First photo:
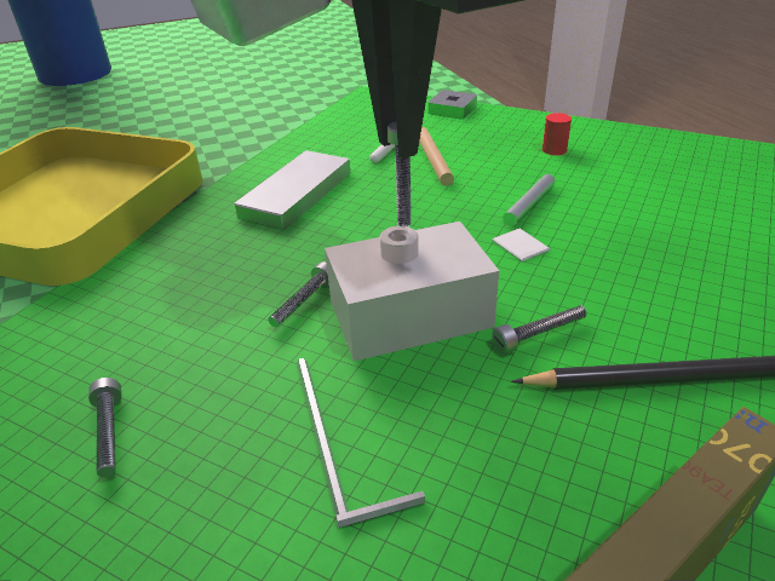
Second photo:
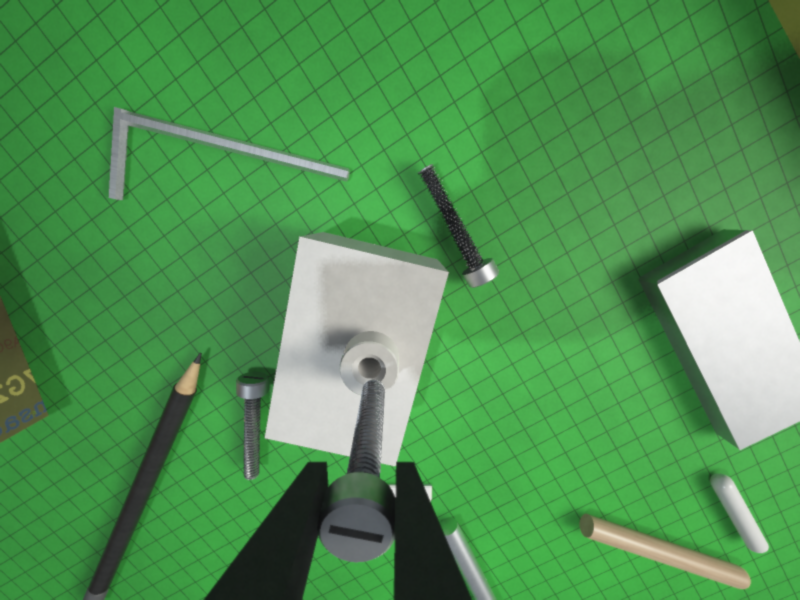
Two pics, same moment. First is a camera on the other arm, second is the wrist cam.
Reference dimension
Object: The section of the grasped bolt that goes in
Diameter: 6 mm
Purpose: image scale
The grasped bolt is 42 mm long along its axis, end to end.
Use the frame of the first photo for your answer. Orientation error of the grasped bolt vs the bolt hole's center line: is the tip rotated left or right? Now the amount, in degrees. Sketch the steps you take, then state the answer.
Tip at (404, 223)
20 mm back along its center line: (403, 179)
If it were straight, that would be at (402, 179)
The difference has a component of 0.5 px right
At about 2.53 px/mm, that's 0.5 / 2.53 = 0.2 mm
Its rear end leans asin(0.2 / 20) = 1° that way, so its tip points left
So: 1° left

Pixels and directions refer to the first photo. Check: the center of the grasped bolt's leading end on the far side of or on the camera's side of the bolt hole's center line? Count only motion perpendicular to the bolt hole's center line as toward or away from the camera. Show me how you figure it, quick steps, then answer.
The first photo: tip at (404, 223), bolt hole at (398, 235)
The second photo: tip at (373, 389), bolt hole at (369, 370)
Let g be the gap along the axis, d the offset away from the first photo's camera, and s the offset to the right in the first photo
s ≈ 2.3 mm
In the first photo it looks 4.8 mm out along the axis: 0.85 g + 0.53 d = 4.8
In the second photo it looks 2.2 mm across the axis (right is positive): 0.95 d - 0.32 s = 2.2
Solving: g = 3.7 mm, d = 3.1 mm
So: Far side

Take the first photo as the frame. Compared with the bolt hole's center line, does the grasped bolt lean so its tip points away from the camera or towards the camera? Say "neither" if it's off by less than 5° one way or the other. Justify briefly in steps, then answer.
If it were straight, the grasped bolt would be seen about 59° from end-on
It's seen about 60° from end-on
Its rear end leans 60 - 59 = 1° away from the camera, so its tip points towards the camera
So: neither

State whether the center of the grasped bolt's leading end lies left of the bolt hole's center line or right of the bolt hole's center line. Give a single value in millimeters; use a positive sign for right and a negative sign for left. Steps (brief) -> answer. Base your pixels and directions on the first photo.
Tip at (404, 223), bolt hole at (398, 235)
Gap along the axis ≈ 3.7 mm
Pushed straight in, it lands at (404, 231)
Its miss has a component of 5.6 px right
Scale that way ≈ 2.4 px/mm
Offset = 5.6 / 2.4 = 2.3 mm
So: +2.3

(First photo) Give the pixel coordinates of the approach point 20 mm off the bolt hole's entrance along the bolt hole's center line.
(397, 192)

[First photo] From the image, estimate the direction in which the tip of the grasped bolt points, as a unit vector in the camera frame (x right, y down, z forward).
[0.03, 0.80, 0.60]

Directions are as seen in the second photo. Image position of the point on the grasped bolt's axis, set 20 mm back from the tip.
(367, 437)

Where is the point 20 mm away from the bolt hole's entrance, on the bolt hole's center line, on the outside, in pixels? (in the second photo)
(360, 410)

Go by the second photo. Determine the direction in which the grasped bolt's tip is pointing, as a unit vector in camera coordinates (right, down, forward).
[0.00, -0.24, 0.97]

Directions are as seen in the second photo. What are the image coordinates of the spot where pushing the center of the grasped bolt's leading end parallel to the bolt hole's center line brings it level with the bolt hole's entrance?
(374, 382)

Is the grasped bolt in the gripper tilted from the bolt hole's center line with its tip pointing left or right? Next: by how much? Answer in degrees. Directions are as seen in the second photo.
1° left
